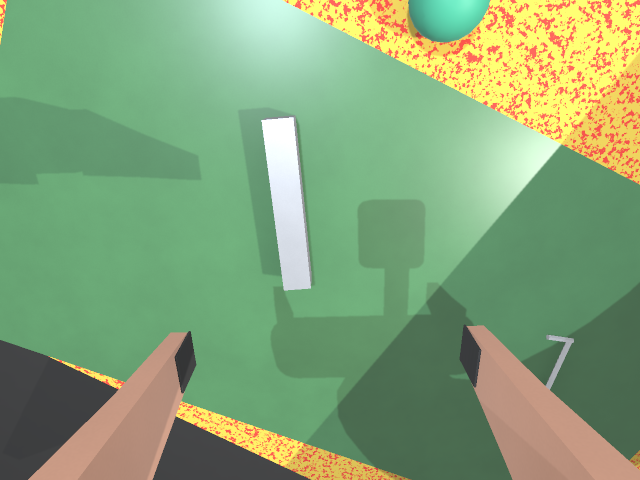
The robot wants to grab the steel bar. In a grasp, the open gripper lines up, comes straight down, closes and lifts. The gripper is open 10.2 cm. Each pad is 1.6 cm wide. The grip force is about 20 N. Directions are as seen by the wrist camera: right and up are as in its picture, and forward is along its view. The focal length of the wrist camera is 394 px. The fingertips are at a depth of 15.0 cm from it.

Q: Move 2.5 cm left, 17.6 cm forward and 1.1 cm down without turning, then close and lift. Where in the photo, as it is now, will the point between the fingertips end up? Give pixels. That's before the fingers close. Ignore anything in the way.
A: (293, 301)

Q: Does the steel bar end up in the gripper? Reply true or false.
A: false

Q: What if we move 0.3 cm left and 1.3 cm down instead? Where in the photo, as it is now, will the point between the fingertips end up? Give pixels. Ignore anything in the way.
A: (319, 379)

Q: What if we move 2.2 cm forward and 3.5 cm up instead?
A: (326, 252)
